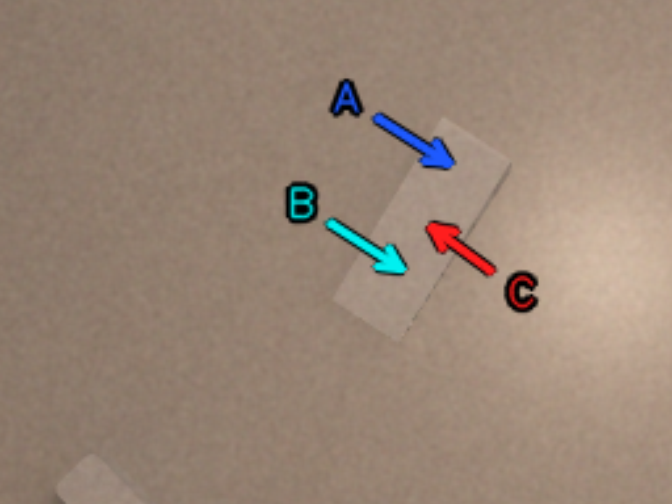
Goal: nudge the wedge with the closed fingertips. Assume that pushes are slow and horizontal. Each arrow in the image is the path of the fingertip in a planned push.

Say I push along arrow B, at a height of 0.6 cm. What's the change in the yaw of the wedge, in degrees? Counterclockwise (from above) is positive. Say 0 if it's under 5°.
27
